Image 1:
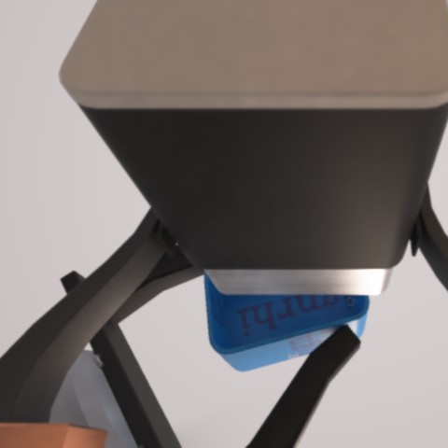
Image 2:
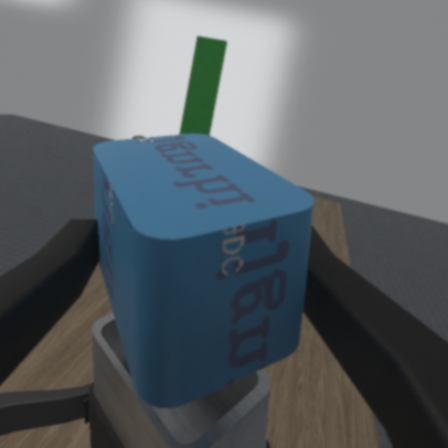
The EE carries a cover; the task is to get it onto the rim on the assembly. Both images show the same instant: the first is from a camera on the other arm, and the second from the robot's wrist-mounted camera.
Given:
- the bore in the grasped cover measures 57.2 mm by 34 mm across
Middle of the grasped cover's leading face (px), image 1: (285, 287)
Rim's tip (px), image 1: (303, 246)
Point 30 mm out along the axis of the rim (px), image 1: (308, 279)
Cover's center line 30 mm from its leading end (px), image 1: (291, 310)
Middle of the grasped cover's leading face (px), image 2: (184, 286)
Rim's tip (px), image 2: (175, 351)
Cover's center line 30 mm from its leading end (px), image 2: (186, 180)
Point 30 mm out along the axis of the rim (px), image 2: (176, 264)
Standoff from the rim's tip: 29.5 mm
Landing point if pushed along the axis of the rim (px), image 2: (182, 378)
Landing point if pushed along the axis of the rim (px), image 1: (276, 256)
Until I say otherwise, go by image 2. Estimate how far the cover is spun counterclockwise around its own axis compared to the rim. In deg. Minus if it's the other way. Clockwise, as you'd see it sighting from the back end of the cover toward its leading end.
-15
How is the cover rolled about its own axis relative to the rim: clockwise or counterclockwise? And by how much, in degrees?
Clockwise, 15°
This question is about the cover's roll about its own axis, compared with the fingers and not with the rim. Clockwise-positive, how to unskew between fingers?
+25°
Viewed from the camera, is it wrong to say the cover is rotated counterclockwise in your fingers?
No
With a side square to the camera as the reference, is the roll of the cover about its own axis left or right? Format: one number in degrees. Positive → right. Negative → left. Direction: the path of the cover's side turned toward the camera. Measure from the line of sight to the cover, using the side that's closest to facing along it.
22
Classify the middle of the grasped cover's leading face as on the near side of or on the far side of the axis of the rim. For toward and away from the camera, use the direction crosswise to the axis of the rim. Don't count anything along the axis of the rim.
Near side
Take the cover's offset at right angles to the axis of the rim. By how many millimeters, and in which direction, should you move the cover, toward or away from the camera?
9.1 mm away from the camera
